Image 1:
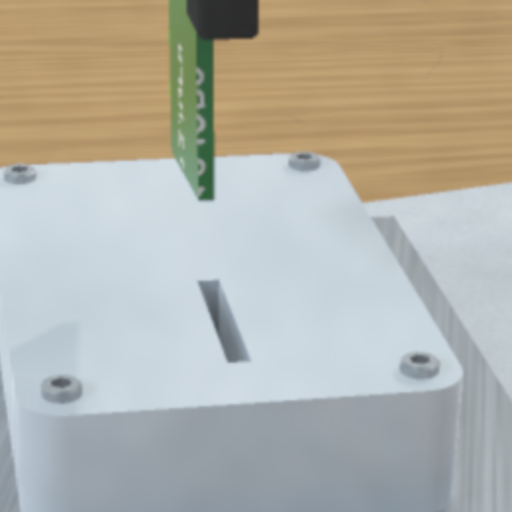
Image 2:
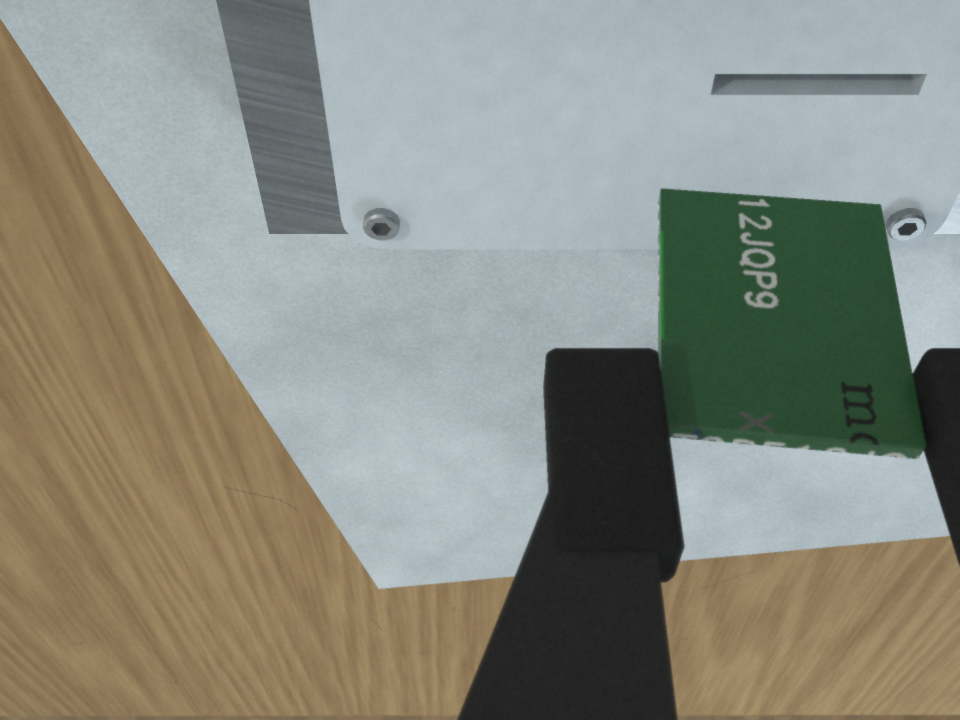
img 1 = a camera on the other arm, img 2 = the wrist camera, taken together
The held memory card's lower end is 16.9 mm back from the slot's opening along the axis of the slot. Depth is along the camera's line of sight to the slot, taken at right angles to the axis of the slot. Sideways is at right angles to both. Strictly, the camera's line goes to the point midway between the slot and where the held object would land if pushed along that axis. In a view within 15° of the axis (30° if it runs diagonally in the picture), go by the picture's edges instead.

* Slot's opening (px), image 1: (223, 319)
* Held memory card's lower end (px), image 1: (192, 176)
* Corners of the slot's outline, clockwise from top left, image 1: (197, 280), (219, 279), (251, 361), (227, 363)
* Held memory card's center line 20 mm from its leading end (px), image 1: (189, 20)
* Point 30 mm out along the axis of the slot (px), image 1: (225, 98)
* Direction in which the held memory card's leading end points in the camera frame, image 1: [-0.01, 0.91, 0.41]
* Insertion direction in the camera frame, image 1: [-0.03, 0.86, 0.50]
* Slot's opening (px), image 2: (817, 84)
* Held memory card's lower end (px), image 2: (767, 201)
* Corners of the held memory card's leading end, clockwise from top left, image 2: (660, 187), (880, 203), (874, 216), (658, 200)
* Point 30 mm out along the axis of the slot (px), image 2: (876, 271)
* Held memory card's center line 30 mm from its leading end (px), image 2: (788, 424)
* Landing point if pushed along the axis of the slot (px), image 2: (744, 104)
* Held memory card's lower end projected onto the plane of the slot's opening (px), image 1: (191, 294)
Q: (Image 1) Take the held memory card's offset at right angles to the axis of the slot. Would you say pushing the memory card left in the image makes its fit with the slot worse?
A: Yes
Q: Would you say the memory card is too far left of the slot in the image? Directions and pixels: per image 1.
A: Yes
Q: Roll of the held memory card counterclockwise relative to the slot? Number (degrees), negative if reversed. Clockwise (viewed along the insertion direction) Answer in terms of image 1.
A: 0
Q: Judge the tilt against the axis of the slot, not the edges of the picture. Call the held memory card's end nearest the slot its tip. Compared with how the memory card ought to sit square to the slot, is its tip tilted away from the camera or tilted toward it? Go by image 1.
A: Toward it
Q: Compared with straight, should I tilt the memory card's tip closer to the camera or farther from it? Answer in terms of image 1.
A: Farther from the camera.
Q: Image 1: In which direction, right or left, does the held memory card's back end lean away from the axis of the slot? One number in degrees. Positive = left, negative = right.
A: 1
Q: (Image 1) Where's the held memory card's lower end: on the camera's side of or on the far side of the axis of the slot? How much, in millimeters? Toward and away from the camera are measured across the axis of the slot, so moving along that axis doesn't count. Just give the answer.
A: Far side, 8 mm
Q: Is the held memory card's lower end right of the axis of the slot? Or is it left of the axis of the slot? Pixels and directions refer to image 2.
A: Left
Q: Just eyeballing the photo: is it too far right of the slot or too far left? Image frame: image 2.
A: It's too far left.
